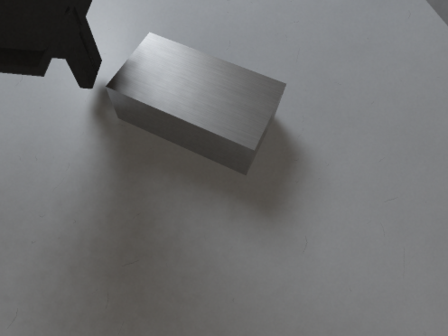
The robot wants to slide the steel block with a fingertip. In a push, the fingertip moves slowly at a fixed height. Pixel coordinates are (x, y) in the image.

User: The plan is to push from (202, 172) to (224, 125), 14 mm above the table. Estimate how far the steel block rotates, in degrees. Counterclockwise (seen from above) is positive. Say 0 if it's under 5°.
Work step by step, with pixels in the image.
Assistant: In the image, it goes mostly up.
The center of mass is at (196, 102).
The push's line passes right of the center of mass.
Pushing up, right of the center of mass, turns it counterclockwise.
Answer: 29
